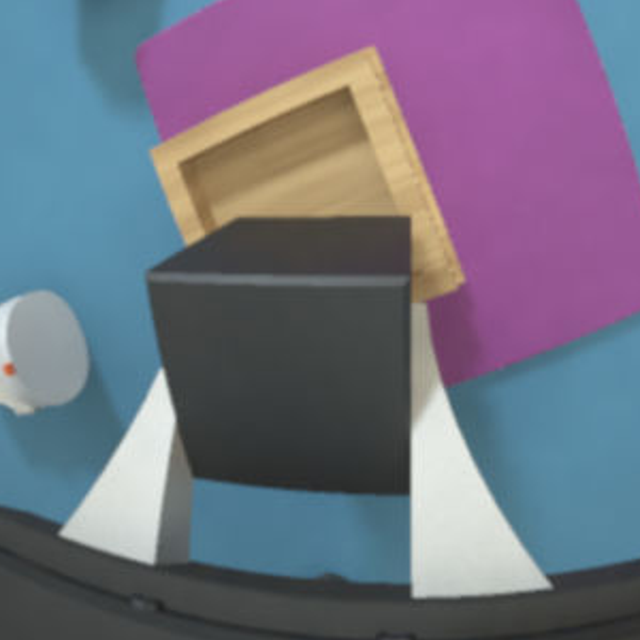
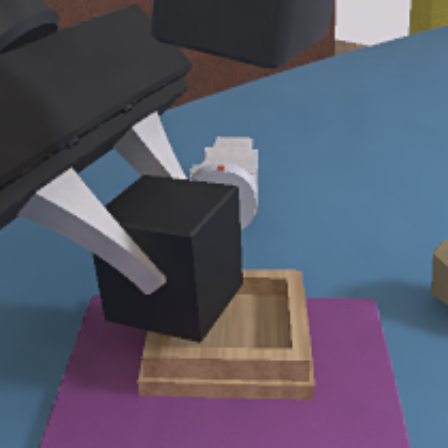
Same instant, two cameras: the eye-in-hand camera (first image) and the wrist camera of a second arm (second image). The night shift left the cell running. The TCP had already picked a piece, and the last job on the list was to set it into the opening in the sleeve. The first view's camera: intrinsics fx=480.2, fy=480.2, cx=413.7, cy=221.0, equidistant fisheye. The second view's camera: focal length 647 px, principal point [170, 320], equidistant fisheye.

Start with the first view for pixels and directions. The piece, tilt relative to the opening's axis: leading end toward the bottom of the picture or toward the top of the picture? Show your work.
Leading end at [326, 299]
30 mm back along its center line: [296, 363]
If it were straight, that would be at [293, 356]
The difference has a component of 6.4 px toward the bottom of the picture
At about 5.38 px/mm, that's 6.4 / 5.38 = 1.2 mm
Its rear end leans asin(1.2 / 30) = 2° that way, so its leading end points toward the top of the picture
Answer: Up

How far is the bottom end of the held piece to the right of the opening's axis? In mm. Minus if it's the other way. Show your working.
Leading end at [326, 299], opening at [293, 217]
Gap along the axis ≈ 2.4 mm
Pushed straight in, it lands at [328, 295]
Its miss has a component of 31.5 px to the right
Scale that way ≈ 4.31 px/mm
Offset = 31.5 / 4.31 = 7.3 mm
Answer: +7.3

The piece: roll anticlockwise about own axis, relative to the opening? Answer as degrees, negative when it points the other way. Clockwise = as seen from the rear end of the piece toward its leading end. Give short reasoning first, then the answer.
Across its leading end, its midline runs from [250, 297] to [408, 299]
Matched to the opening, that would run from [258, 323] to [402, 271]
So it's rolled about 21° clockwise
Answer: -21

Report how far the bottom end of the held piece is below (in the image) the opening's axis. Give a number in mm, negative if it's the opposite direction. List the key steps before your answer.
Leading end at [326, 299], opening at [293, 217]
Gap along the axis ≈ 2.4 mm
Pushed straight in, it lands at [328, 295]
Its miss has a component of 78.4 px toward the bottom of the picture
Scale that way ≈ 4.33 px/mm
Offset = 78.4 / 4.33 = 18.1 mm
Answer: +18.1
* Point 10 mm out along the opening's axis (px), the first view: [281, 224]
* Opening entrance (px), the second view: [229, 309]
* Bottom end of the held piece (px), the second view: [175, 303]
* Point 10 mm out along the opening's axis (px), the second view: [229, 287]
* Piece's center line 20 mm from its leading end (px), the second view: [170, 257]
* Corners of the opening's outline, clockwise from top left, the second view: [174, 276], [287, 278], [292, 349], [161, 346]
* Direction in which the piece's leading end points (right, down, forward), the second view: [0.09, 0.81, 0.58]
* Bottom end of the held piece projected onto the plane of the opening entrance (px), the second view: [176, 309]

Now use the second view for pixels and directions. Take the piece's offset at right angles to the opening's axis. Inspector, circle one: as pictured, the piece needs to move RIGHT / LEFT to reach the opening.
Right

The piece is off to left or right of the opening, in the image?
Left
